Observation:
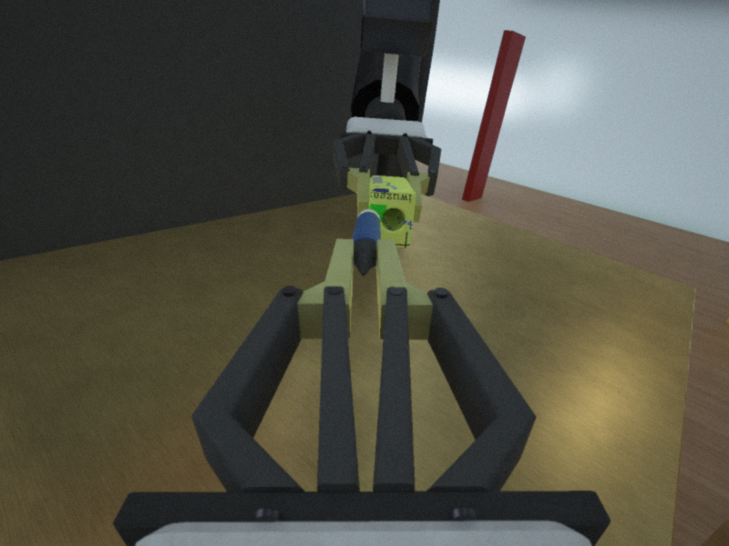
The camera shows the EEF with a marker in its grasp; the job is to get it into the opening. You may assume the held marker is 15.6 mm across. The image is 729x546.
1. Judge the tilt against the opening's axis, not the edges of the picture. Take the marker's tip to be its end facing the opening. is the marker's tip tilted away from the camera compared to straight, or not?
yes
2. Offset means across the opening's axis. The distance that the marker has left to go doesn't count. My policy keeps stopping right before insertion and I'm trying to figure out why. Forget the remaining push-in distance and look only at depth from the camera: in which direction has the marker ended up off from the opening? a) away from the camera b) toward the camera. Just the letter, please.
b
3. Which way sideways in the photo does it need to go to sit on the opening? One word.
right
